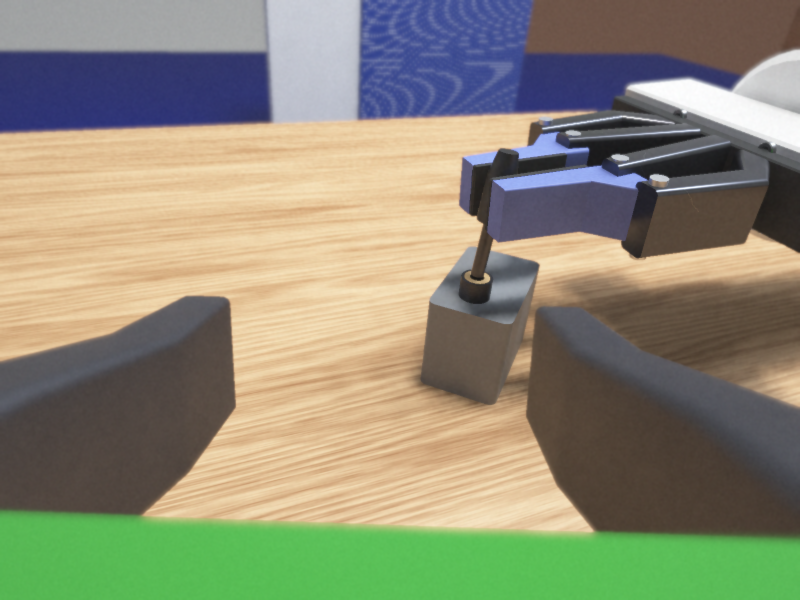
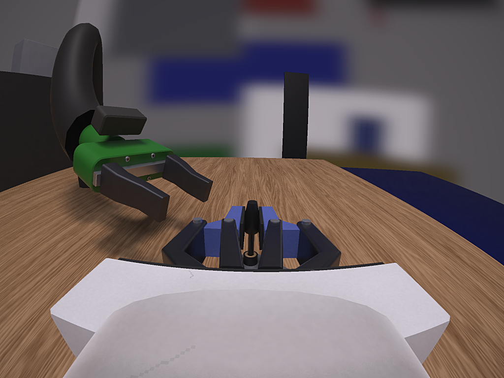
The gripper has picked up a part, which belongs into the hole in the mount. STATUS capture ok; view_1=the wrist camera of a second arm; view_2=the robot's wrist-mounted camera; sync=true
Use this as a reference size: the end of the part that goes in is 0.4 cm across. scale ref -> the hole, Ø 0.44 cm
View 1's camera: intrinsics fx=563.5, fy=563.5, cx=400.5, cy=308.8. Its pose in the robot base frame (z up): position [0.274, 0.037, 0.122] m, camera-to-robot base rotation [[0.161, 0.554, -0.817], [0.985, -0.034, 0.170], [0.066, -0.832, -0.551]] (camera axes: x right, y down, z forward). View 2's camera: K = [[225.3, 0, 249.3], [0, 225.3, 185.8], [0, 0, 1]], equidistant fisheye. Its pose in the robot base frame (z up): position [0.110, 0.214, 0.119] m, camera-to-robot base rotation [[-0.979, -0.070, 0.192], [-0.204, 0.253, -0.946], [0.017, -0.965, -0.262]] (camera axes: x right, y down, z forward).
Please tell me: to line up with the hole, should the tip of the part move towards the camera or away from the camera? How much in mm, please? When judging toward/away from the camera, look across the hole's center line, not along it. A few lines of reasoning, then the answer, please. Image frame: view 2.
View 2: tip at (250, 253), hole at (250, 254)
View 1: tip at (476, 276), hole at (477, 277)
Let g be the gap along the axis, d the offset away from view 2's camera, and s the offset to the right in view 2
s ≈ 0.1 mm
In view 2 it looks 0.3 mm out along the axis: 0.84 g + 0.54 d = 0.3
In view 1 it looks -0.1 mm across the axis (right is positive): -0.86 d - 0.52 s = -0.1
Solving: g = 0.3 mm, d = 0.1 mm
=> towards, 0.1 mm
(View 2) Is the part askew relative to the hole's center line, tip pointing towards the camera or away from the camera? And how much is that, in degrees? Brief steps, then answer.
If it were straight, the part would be seen about 58° from end-on
It's seen about 52° from end-on
Its top leans 58 - 52 = 6° towards the camera, so its tip points away from the camera
=> away, 6 deg
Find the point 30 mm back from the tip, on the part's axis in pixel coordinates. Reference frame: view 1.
(501, 180)
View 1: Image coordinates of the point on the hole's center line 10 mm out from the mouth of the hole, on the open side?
(482, 247)
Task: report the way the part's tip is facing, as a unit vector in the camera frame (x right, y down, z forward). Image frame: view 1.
[-0.15, 0.85, 0.51]
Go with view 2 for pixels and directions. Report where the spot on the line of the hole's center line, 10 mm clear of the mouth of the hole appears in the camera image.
(250, 241)
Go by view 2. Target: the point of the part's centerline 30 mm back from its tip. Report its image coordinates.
(252, 214)
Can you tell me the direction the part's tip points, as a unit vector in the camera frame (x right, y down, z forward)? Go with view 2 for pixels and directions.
[-0.02, 0.93, 0.35]
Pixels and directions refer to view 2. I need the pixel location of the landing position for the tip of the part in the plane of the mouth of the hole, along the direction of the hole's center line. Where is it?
(250, 254)
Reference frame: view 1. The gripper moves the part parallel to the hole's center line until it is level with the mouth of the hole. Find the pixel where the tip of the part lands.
(476, 277)
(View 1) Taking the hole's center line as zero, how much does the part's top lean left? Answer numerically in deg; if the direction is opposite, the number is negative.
-5
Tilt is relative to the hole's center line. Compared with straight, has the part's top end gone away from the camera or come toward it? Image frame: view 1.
Away
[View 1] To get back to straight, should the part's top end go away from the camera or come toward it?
Toward
